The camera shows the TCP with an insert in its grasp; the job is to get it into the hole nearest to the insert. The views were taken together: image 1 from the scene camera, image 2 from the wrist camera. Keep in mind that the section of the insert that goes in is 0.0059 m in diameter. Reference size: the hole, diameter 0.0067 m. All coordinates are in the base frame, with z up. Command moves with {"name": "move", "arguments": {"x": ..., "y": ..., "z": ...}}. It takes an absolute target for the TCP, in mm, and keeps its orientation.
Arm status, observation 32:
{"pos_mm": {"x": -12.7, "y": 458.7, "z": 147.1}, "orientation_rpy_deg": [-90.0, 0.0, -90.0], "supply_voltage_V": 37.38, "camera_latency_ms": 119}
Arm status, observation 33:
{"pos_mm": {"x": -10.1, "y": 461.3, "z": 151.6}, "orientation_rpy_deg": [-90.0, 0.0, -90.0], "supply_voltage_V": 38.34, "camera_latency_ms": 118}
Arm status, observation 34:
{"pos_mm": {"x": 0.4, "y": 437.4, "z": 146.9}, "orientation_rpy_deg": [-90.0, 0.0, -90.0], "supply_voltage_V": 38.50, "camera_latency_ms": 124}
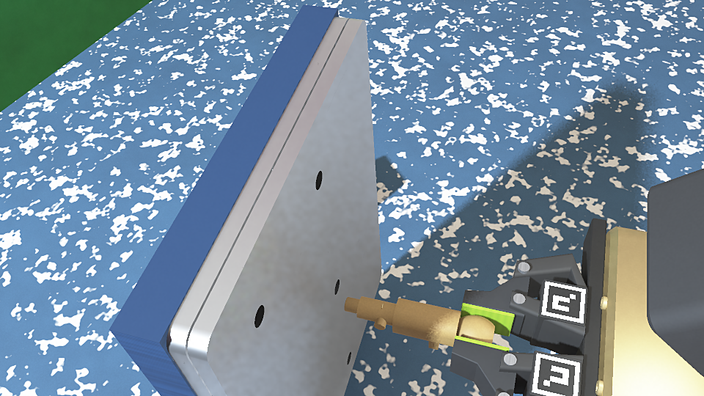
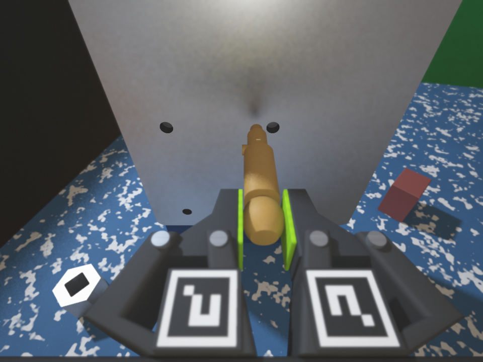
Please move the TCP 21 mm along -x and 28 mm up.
{"name": "move", "arguments": {"x": -20.6, "y": 437.4, "z": 174.9}}
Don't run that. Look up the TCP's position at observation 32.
{"x": -12.7, "y": 458.7, "z": 147.1}
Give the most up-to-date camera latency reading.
124 ms
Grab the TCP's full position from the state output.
{"x": 0.4, "y": 437.4, "z": 146.9}
